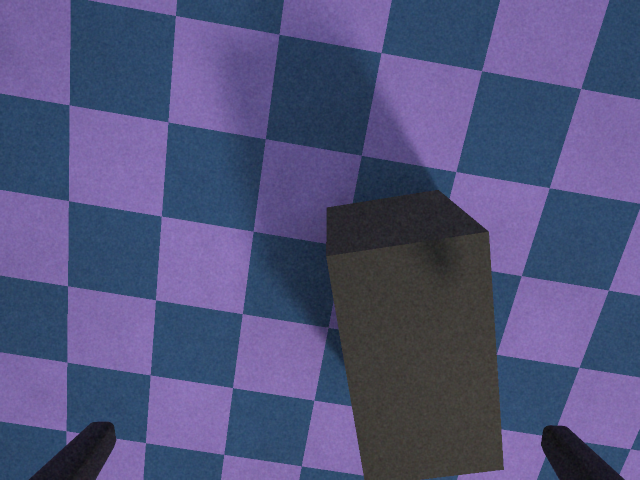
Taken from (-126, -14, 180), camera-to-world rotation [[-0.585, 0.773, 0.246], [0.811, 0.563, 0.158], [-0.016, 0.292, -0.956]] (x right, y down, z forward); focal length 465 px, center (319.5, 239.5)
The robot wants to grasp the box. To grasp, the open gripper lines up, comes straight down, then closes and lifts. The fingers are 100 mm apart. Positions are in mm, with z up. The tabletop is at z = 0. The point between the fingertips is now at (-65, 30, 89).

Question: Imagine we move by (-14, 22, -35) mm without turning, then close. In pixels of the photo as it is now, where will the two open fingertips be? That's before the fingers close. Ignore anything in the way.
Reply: (249, 360) and (576, 362)

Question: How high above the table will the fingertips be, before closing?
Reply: 54 mm

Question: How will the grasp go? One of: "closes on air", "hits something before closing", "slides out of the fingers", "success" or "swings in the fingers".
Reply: success

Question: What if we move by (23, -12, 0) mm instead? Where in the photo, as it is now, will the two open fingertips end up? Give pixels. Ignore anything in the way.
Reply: (26, 469) and (438, 474)

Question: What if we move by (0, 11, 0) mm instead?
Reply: (154, 455) and (575, 459)

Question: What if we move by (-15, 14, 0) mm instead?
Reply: (199, 421) and (632, 424)
